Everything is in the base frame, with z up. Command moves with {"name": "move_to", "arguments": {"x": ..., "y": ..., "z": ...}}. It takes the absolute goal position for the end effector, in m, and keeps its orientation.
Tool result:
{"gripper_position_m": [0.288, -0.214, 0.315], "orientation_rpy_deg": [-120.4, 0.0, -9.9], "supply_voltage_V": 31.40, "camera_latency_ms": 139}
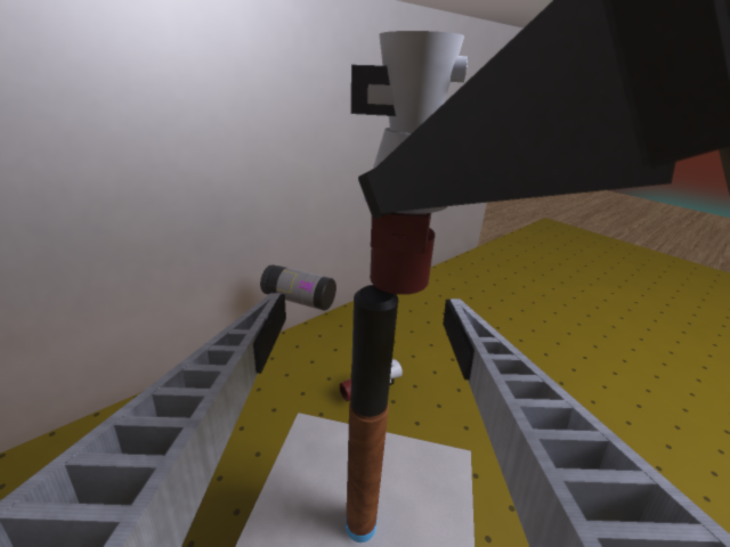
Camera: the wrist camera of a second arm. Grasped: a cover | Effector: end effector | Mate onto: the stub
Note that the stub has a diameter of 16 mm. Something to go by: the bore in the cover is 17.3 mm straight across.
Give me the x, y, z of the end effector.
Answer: [0.288, -0.214, 0.315]

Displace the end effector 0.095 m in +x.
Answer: {"name": "move_to", "arguments": {"x": 0.383, "y": -0.214, "z": 0.315}}

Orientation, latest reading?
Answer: [-120.4, 0.0, -9.9]

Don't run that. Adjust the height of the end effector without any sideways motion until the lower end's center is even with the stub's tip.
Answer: {"name": "move_to", "arguments": {"x": 0.288, "y": -0.214, "z": 0.315}}
